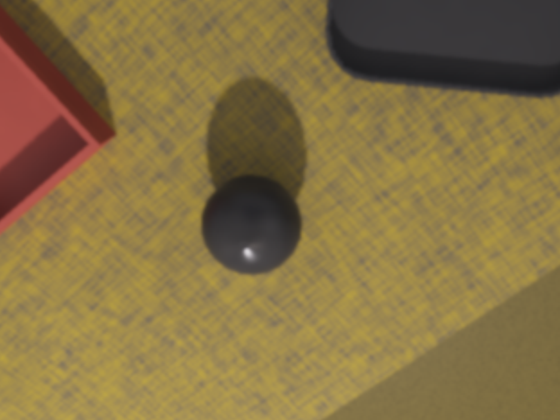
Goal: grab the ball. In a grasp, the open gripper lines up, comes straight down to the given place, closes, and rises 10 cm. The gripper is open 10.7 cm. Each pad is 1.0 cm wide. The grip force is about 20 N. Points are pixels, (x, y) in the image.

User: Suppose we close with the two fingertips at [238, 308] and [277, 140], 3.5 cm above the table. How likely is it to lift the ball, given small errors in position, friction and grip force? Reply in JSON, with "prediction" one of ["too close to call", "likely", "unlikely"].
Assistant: {"prediction": "likely"}
